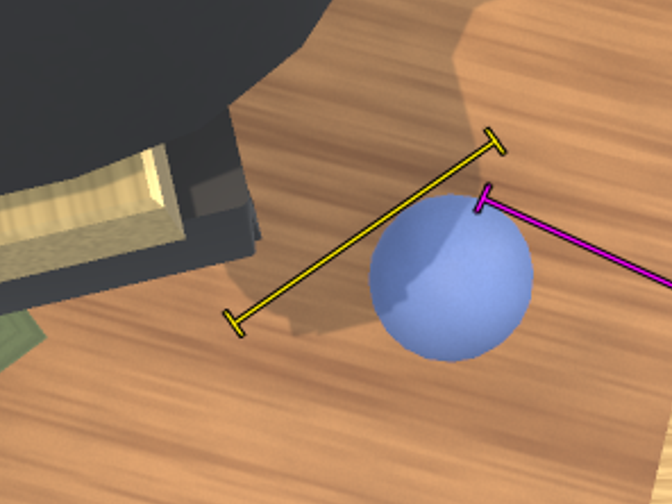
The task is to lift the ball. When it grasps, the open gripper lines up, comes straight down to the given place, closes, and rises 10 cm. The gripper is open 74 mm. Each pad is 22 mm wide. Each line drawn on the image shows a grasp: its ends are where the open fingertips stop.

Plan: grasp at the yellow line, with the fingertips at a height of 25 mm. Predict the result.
It slips out as the fingers close.
